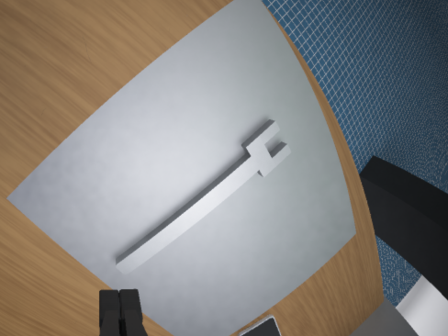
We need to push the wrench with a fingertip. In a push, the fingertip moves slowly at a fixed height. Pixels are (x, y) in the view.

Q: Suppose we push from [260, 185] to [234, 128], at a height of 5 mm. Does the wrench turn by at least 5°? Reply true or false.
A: true
